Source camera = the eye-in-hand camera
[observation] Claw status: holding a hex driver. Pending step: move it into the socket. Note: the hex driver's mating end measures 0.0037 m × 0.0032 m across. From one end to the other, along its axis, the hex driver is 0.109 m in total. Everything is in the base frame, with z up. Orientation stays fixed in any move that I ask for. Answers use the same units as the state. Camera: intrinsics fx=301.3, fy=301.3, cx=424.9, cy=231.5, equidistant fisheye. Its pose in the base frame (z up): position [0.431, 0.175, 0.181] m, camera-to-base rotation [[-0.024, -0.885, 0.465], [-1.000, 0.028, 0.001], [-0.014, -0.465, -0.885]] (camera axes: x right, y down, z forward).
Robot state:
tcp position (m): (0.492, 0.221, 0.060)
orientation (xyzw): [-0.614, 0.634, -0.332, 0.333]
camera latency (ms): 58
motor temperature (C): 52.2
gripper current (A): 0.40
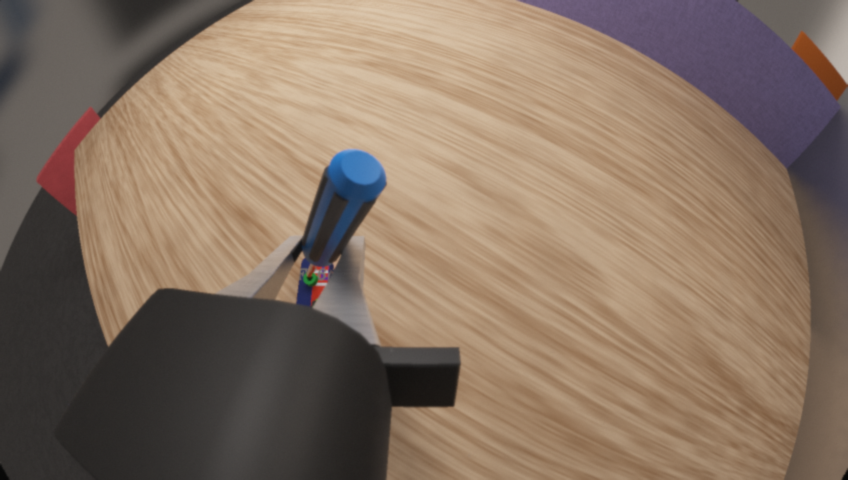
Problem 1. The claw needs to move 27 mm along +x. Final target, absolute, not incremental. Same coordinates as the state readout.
(0.519, 0.221, 0.060)

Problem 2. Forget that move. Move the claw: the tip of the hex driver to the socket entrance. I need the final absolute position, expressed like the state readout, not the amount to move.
(0.493, 0.224, 0.053)
